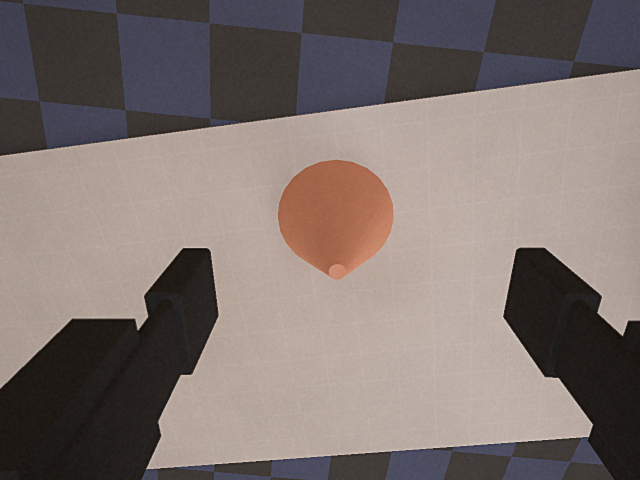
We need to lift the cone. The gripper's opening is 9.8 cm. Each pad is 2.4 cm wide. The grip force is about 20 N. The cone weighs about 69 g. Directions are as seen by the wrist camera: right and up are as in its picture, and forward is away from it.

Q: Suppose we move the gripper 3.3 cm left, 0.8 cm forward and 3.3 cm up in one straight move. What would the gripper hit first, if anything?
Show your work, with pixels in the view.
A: Path of the gripper's tip: (360, 283) to (265, 189)
Height above the table: 9.1 cm to 7.1 cm
Nothing is in the way.
Answer: Nothing

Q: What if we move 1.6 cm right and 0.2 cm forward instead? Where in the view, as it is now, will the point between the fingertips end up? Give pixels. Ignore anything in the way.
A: (407, 283)
